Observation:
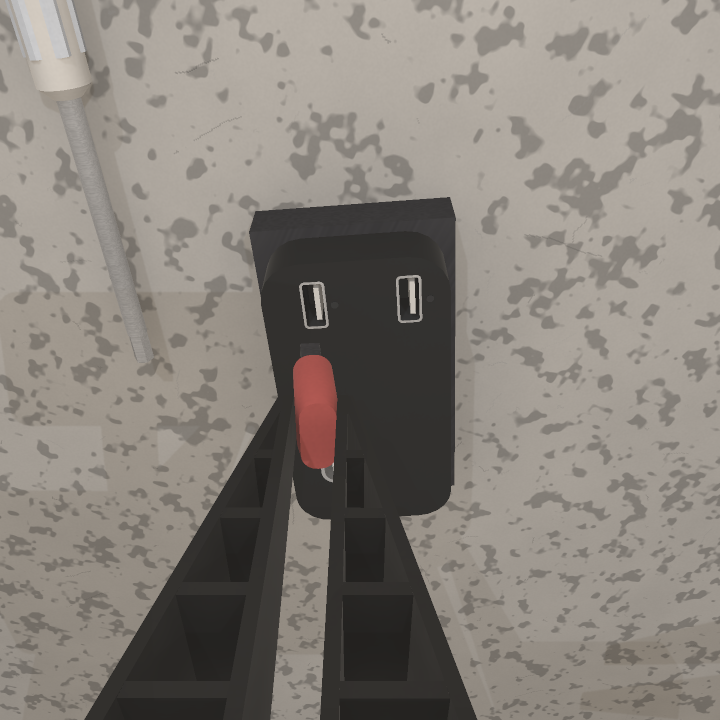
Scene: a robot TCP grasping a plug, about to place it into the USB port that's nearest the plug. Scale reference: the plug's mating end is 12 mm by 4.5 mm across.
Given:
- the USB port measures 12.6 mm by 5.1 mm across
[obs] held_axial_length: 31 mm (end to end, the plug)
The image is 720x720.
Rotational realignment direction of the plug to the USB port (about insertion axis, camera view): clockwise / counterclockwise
counterclockwise
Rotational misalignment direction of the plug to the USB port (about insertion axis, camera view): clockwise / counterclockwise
clockwise
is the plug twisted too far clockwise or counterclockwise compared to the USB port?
clockwise
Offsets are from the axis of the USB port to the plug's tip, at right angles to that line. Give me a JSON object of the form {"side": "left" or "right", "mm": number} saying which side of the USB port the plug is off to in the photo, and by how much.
{"side": "right", "mm": 0.7}
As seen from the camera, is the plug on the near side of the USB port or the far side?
far
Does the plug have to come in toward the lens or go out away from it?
in
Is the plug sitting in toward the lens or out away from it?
out
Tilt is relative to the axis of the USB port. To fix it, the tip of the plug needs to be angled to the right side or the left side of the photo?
It needs to be angled to the right side.
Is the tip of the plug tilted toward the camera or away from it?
away
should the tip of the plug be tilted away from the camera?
no
